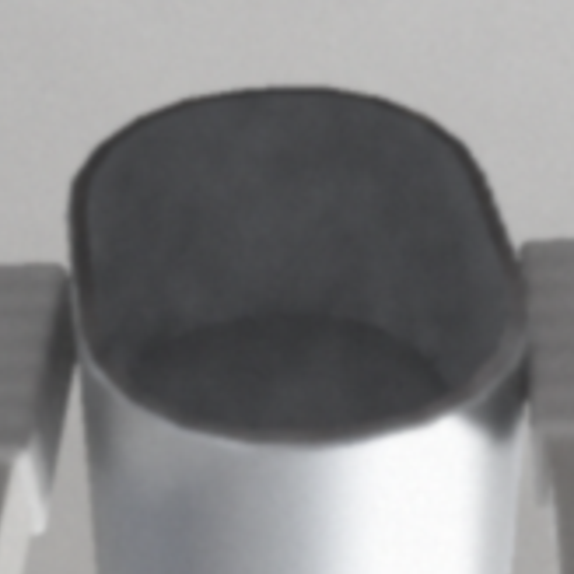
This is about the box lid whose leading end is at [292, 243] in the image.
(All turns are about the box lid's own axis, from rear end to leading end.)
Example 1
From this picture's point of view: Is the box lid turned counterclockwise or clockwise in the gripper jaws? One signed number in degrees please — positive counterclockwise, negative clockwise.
11
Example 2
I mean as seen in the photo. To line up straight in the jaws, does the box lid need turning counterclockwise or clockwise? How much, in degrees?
clockwise, 11°
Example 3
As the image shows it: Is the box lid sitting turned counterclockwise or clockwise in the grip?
counterclockwise
